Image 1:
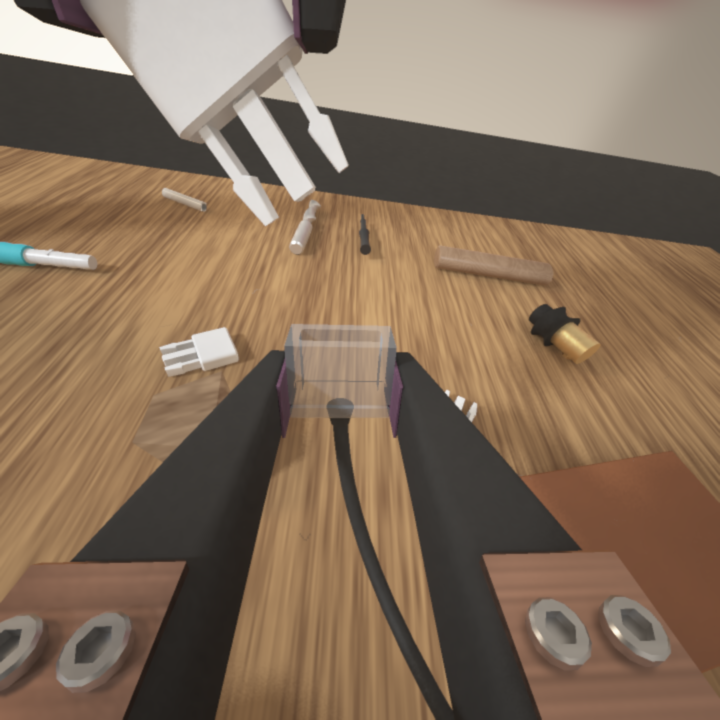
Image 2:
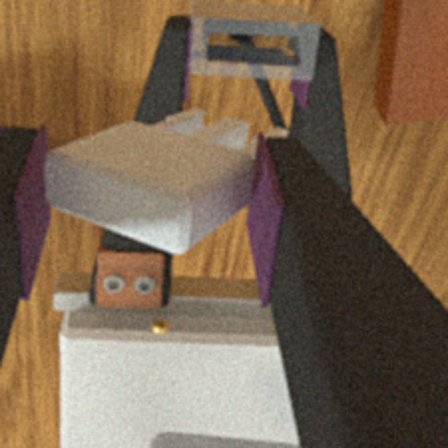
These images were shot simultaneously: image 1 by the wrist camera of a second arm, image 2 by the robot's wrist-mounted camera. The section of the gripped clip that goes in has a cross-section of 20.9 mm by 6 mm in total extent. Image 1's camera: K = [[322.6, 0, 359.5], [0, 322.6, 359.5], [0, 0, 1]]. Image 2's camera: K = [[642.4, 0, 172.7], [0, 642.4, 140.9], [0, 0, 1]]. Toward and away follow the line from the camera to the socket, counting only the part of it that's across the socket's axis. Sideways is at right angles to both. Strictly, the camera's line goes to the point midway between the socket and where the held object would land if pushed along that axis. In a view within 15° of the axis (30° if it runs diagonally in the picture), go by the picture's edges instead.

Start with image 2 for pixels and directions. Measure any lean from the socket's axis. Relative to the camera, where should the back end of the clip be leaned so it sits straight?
Away from the camera

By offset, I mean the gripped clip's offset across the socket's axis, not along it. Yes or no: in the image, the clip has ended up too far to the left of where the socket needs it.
Yes

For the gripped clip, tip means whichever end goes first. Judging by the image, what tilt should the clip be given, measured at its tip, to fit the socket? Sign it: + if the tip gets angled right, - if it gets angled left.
-29°

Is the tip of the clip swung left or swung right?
It's swung right.

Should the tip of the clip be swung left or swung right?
It should be swung left.

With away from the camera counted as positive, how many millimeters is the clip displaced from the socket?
3.7 mm

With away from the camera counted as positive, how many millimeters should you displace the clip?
-3.7 mm
